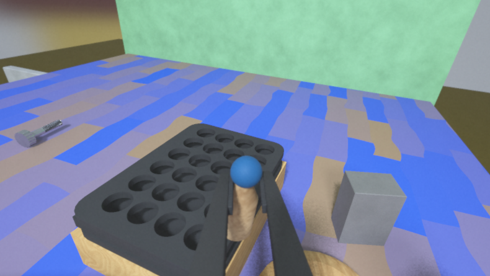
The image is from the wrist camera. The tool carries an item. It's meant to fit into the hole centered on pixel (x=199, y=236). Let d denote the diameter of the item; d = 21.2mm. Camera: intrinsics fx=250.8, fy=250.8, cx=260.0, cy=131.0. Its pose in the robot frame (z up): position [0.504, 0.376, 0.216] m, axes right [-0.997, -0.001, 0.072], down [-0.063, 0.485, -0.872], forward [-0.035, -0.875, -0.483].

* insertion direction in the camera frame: [-0.07, 0.87, 0.48]

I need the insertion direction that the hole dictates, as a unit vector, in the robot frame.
[0.00, 0.00, -1.00]

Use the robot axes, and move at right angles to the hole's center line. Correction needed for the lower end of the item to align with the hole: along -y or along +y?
+y
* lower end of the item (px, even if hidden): (236, 228)

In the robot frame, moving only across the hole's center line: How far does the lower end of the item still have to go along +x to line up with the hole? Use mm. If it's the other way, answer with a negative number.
+25.1
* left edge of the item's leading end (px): (221, 228)

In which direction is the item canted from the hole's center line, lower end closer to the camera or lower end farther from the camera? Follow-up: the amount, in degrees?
2 degrees farther

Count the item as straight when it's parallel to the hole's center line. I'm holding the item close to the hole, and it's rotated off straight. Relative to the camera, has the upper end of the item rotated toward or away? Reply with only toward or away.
toward

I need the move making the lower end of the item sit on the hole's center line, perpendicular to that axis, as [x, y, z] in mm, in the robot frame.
[25.1, 1.5, 0.0]
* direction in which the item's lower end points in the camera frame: [-0.17, 0.85, 0.50]

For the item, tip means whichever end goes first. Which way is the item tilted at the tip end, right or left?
Left

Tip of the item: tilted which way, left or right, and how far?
5° to the left
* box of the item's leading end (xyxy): [221, 216, 250, 240]
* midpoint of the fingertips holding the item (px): (246, 175)
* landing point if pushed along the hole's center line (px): (235, 236)

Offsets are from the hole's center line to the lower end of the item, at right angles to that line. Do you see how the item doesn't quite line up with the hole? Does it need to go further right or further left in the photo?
It needs to go further left.

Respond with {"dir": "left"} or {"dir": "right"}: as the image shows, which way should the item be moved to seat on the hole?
{"dir": "left"}
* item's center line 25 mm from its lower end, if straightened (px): (237, 201)
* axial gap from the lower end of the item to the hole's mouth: 8.5 mm
